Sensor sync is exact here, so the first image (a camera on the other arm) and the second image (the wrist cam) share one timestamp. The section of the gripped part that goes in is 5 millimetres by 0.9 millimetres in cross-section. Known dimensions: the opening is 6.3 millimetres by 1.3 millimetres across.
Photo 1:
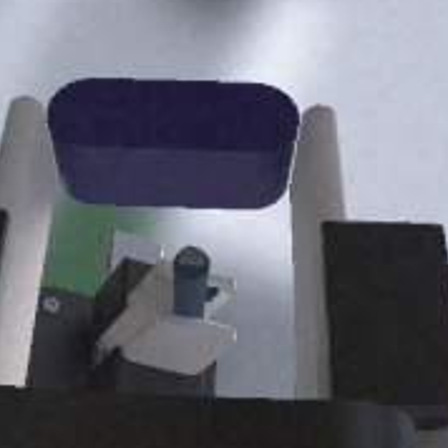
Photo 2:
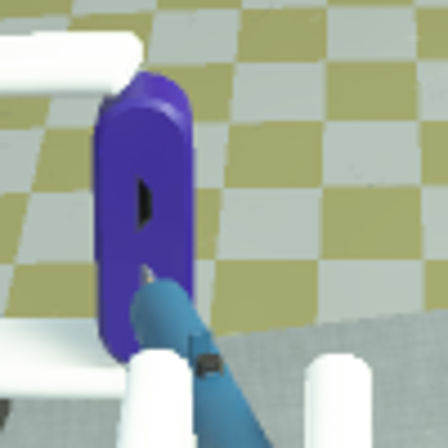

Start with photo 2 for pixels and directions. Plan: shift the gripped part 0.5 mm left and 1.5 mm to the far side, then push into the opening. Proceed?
Not yet. That move goes the wrong way. Swing the gripped part's back end 11° left, pivoting on its tip. Shift the gripped part 0.5 mm left and 1.5 mm to the near side. Then slide it straight in.

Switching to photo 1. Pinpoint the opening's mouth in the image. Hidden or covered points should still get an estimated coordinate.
(203, 177)

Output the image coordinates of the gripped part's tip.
(192, 247)

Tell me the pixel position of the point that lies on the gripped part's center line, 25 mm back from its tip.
(190, 284)

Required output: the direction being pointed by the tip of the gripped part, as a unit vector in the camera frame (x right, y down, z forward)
[-0.03, -0.39, -0.92]

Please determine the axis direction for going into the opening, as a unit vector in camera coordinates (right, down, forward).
[-0.03, -0.56, -0.83]

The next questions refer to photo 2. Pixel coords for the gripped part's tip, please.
(143, 278)

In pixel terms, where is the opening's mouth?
(144, 203)

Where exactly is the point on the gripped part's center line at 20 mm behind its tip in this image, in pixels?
(178, 349)

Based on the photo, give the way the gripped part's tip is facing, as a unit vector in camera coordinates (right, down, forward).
[-0.21, -0.46, 0.86]

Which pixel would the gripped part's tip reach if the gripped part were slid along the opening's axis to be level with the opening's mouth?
(148, 215)

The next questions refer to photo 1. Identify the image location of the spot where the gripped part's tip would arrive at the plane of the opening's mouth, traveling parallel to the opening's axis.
(194, 175)
